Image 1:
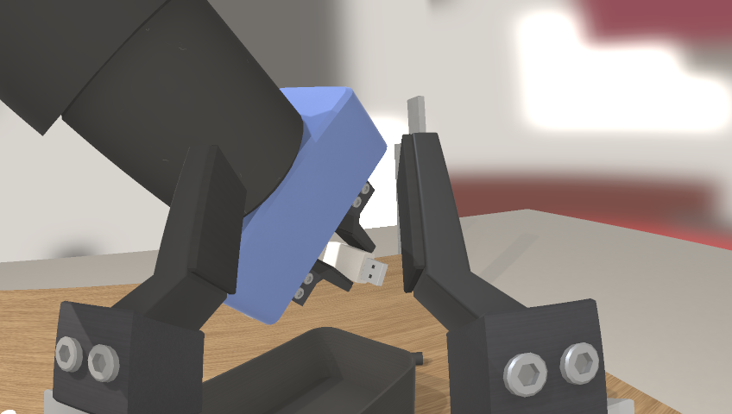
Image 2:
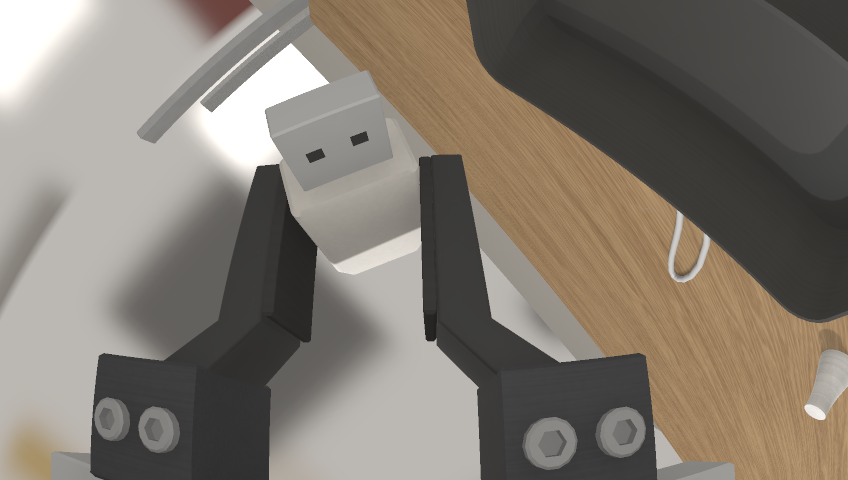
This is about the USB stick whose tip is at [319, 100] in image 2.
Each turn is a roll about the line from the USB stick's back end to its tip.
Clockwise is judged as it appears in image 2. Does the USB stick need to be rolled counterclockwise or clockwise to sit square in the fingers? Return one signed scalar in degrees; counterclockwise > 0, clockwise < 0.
-20

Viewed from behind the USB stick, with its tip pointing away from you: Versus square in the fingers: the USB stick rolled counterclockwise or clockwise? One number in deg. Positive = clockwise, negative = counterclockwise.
20

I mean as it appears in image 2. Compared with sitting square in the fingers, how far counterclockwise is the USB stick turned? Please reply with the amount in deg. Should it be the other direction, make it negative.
20

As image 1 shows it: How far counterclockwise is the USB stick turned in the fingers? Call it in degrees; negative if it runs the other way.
20

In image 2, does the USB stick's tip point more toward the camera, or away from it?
Toward
